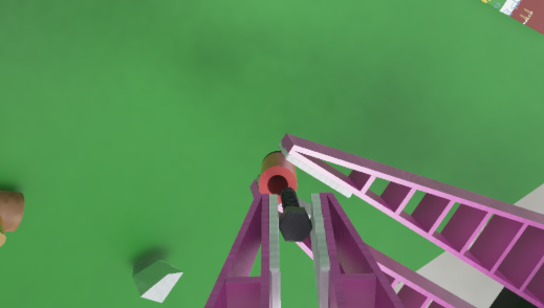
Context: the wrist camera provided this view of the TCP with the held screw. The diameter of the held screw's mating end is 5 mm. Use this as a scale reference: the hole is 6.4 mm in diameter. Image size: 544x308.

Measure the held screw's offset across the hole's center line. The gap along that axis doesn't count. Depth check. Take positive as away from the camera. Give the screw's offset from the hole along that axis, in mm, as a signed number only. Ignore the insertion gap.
+3
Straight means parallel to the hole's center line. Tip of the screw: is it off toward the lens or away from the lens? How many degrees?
Away from the lens, 2°
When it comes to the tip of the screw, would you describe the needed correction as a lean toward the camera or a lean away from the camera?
Toward
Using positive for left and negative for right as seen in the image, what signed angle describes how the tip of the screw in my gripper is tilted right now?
3°
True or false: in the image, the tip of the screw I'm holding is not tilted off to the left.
False
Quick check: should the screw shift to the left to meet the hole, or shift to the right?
It should shift to the left.
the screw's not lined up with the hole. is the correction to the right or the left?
to the left
